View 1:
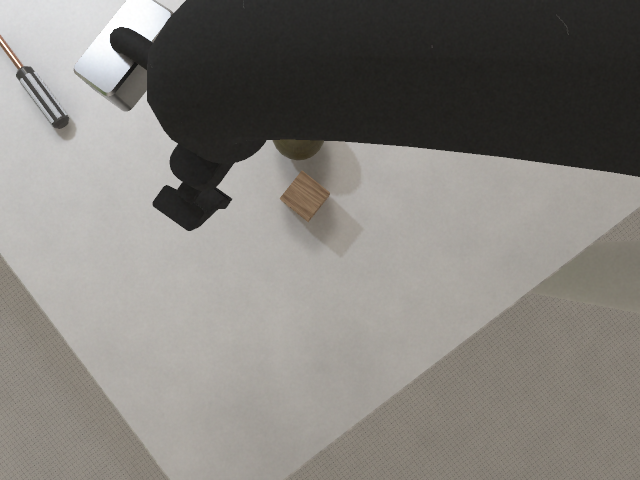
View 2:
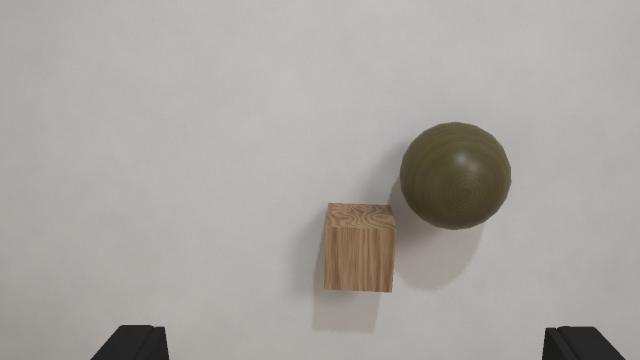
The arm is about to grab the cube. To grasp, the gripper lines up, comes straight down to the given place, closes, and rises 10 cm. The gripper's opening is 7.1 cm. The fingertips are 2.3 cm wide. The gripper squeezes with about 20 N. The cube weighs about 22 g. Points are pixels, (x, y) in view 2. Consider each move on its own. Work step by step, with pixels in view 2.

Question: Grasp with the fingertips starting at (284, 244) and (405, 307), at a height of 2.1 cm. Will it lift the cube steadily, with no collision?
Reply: Way in: clear.
The fingers overlap it by 1.2 cm from their tips.
Width at the pads: 3.7 cm
Once gripped, the pads press on it about 15° from head-on.
Weight: about 22 g
Center of mass: (358, 245), 1.3 cm horizontally from the middle of where it's gripped
The pads can hold that.
Answer: Yes

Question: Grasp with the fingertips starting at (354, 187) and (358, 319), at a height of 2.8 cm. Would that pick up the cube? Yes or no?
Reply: Way in: clear.
The fingers overlap it by 0.6 cm from their tips.
Width at the pads: 3.4 cm
Once gripped, the pads press on it head-on.
Weight: about 22 g
Center of mass: (358, 245), 0.1 cm horizontally from the middle of where it's gripped
The pads can hold that.
Answer: Yes
